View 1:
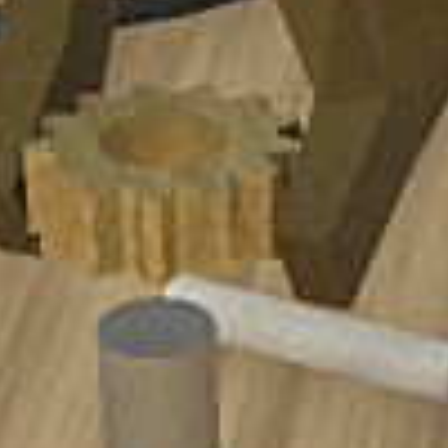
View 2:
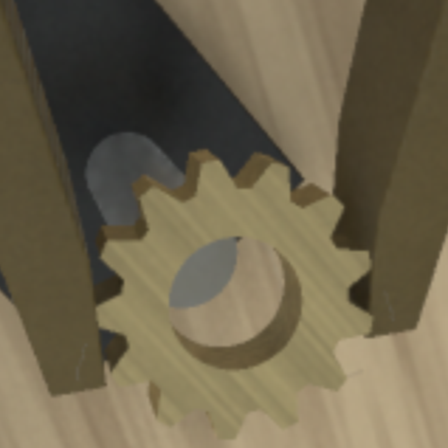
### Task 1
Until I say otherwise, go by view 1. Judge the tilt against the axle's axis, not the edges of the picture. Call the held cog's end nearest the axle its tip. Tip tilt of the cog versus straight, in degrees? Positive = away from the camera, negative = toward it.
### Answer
-3°

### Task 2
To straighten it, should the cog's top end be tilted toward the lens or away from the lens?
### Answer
Toward the lens, 3 degrees.

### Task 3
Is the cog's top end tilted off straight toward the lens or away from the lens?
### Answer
Away from the lens, 3 degrees.

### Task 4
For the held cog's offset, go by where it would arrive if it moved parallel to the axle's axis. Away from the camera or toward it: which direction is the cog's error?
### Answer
Toward the camera.

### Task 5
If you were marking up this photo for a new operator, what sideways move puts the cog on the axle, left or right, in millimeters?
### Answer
Left, 1 mm
